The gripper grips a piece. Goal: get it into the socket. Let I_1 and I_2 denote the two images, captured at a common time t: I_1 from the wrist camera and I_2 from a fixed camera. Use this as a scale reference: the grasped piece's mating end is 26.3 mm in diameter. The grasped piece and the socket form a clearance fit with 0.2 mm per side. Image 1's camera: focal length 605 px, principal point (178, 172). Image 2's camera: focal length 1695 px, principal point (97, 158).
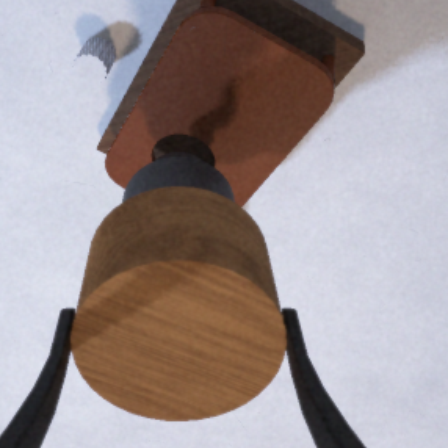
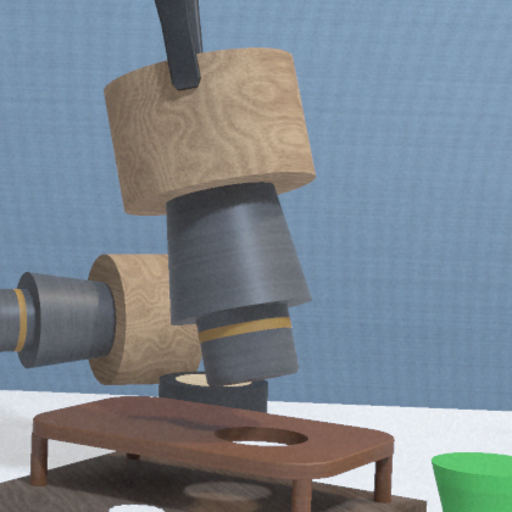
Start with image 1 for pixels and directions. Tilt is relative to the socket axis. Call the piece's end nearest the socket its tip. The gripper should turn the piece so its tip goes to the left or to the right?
So the tip goes to the right.
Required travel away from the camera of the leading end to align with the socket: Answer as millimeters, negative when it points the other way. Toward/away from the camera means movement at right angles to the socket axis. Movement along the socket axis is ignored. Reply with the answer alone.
3
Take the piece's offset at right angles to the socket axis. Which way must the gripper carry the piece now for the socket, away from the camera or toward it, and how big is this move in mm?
Away from the camera, 3 mm.
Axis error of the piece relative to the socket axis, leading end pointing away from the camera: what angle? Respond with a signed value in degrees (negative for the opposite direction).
15
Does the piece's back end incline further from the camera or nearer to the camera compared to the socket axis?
nearer
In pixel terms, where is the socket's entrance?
(183, 159)
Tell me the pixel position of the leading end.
(178, 180)
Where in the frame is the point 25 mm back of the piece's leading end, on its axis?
(178, 215)
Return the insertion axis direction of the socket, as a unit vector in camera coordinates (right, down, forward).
[0.18, -0.65, 0.74]
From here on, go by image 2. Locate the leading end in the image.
(253, 379)
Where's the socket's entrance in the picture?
(260, 436)
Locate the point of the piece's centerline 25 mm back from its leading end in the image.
(237, 292)
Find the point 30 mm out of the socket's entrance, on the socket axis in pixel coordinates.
(264, 329)
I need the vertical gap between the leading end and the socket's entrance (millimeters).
16
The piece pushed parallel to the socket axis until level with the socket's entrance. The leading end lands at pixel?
(251, 434)
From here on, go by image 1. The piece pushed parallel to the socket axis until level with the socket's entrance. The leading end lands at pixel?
(185, 155)
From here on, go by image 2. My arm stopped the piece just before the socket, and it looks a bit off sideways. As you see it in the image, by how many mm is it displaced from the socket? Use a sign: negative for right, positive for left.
+3 mm
